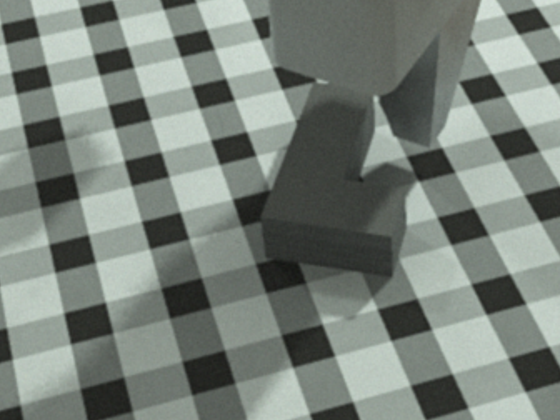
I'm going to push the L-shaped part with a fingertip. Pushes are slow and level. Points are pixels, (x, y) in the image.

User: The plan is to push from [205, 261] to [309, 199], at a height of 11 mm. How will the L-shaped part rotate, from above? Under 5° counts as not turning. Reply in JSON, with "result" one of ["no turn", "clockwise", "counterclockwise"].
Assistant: {"result": "counterclockwise"}
